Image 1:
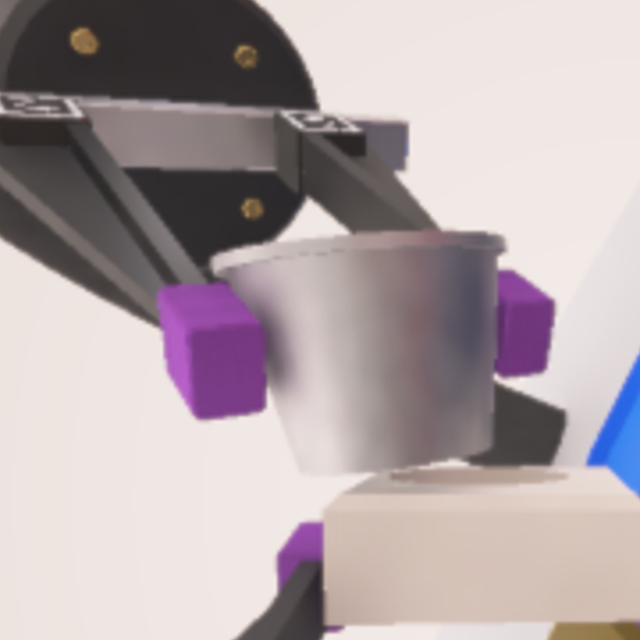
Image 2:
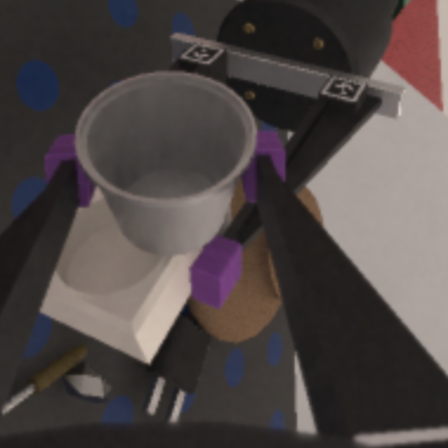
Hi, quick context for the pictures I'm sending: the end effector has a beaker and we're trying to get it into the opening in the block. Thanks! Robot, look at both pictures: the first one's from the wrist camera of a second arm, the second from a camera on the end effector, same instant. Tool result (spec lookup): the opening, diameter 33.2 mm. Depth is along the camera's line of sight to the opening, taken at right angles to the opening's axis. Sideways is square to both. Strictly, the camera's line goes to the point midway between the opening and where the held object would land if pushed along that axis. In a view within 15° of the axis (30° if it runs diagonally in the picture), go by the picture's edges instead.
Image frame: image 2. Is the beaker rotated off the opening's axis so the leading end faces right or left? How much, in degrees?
Left, 7 degrees
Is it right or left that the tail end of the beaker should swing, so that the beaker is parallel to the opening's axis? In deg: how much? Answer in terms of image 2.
Left, 7 degrees
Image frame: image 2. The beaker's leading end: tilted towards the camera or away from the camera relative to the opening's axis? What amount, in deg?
Away, 4 degrees
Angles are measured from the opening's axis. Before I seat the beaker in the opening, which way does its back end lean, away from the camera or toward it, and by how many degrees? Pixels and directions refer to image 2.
Toward the camera, by 4 degrees.
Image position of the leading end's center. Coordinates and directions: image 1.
(398, 457)
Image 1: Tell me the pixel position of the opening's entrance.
(480, 475)
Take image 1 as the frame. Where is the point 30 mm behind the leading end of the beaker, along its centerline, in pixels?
(368, 271)
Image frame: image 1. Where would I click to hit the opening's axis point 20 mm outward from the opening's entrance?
(480, 365)
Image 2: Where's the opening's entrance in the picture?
(111, 241)
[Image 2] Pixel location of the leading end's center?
(171, 208)
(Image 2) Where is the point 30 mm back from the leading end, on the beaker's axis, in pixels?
(168, 138)
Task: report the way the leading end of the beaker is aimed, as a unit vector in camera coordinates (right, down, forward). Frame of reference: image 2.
[-0.07, 0.70, 0.71]
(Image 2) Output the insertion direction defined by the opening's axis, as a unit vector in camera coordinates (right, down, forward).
[0.07, 0.71, 0.71]
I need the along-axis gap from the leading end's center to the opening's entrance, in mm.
4.3 mm
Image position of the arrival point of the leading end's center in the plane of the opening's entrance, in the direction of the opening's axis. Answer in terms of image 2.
(174, 217)
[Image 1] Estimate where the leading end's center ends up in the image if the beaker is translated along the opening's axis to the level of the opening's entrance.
(398, 483)
